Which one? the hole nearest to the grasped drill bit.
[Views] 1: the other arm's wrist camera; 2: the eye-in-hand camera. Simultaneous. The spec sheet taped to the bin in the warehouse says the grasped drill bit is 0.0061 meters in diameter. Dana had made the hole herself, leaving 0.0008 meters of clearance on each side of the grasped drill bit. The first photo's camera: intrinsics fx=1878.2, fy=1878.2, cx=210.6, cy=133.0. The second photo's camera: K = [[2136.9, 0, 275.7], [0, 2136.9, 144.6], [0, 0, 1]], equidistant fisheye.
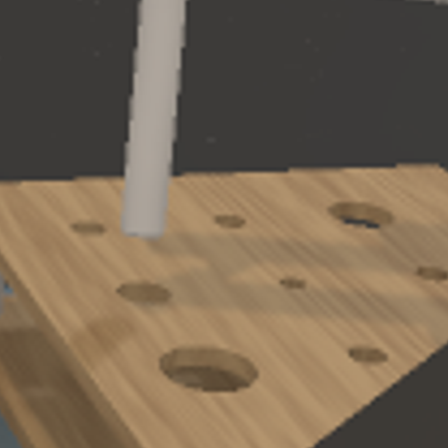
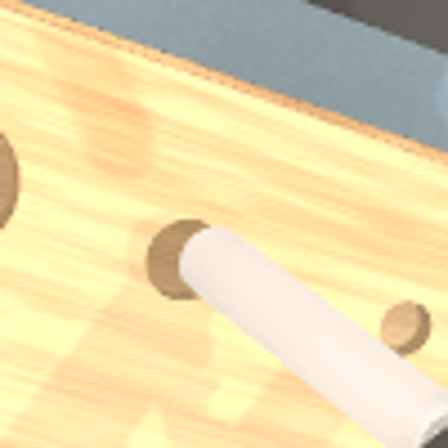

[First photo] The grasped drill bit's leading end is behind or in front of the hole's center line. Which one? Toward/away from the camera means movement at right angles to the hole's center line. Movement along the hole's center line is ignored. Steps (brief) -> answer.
The first photo: leading end at (142, 235), hole at (144, 293)
The second photo: leading end at (206, 255), hole at (186, 260)
Let g be the gap along the axis, d the offset away from the first photo's camera, and s the offset to the right in the first photo
s ≈ -1.2 mm
In the first photo it looks 7.7 mm out along the axis: 0.91 g + 0.41 d = 7.7
In the second photo it looks 1.1 mm out along the axis: 0.39 g + 0.92 d - 0.06 s = 1.1
Solving: g = 9.8 mm, d = -3.1 mm
So: In front
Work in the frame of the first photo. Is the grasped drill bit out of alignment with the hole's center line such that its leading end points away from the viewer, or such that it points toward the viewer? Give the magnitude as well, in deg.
15° toward
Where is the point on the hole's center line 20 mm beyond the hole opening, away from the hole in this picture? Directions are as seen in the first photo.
(159, 158)
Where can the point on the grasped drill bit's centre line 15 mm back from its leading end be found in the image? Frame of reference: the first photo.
(152, 126)
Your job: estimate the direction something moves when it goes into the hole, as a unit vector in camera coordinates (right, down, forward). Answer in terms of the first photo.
[-0.12, 0.94, 0.33]
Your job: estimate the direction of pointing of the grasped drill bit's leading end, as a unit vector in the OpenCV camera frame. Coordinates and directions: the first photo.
[-0.09, 0.99, 0.07]
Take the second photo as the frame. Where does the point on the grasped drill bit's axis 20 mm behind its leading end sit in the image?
(333, 354)
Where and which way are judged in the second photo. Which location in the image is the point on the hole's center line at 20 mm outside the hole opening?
(260, 319)
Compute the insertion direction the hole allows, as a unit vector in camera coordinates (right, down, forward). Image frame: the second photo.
[-0.34, -0.19, 0.92]
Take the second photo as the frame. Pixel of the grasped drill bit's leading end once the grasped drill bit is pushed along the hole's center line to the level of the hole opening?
(173, 229)
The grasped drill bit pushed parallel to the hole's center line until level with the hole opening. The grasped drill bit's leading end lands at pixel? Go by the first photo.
(134, 300)
